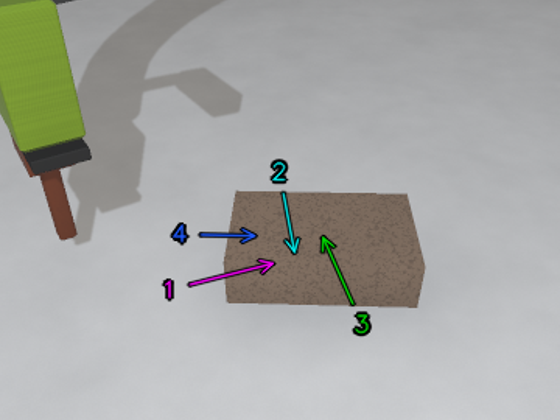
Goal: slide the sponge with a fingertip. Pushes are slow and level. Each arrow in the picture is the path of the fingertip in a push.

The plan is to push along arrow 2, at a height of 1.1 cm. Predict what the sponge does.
It slides, and turns counterclockwise by about 25° (seen from above).
